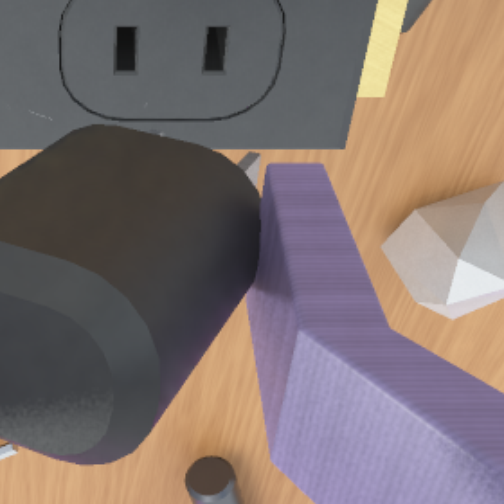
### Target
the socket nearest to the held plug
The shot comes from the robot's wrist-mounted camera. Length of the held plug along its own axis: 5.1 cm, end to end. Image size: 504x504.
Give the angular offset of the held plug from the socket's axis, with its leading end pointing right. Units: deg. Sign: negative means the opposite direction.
21.8

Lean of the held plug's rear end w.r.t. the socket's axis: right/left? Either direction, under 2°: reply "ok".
Left

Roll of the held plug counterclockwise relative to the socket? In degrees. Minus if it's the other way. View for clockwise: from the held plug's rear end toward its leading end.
0.0

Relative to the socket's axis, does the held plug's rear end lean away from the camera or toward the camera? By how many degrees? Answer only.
Toward, 24.0°

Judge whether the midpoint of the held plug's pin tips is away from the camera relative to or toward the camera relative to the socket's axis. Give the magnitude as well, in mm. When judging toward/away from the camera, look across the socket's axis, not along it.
Away, 1 mm

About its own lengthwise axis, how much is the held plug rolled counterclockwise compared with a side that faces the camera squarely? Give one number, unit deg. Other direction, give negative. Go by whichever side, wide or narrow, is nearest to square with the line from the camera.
35.5

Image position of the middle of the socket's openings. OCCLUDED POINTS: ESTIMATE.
(171, 51)

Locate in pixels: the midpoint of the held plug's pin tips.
(203, 163)

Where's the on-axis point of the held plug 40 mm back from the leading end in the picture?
(56, 305)

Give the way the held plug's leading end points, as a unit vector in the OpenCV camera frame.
[0.43, -0.33, 0.84]

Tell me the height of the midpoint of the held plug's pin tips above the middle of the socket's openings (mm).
24 mm

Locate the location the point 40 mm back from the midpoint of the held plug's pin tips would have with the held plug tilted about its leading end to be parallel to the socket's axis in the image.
(239, 442)

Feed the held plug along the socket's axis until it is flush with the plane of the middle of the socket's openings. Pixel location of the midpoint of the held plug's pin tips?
(189, 54)

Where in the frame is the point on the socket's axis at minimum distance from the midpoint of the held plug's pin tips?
(182, 160)
